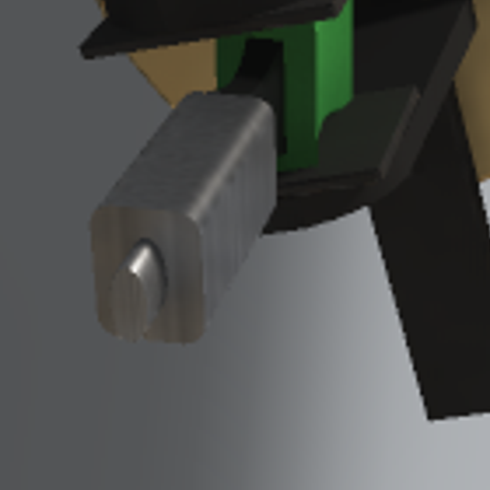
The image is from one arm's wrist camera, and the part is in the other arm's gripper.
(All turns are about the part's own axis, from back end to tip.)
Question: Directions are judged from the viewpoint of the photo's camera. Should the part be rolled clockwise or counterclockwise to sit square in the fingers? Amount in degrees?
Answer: Counterclockwise, 15 deg
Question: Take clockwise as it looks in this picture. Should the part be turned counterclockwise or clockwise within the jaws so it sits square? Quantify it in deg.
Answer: Counterclockwise, 15 deg
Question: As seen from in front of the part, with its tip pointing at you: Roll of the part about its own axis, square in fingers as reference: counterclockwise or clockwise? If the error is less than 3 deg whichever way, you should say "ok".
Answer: Clockwise
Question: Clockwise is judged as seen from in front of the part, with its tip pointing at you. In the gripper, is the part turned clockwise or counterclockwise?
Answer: Clockwise
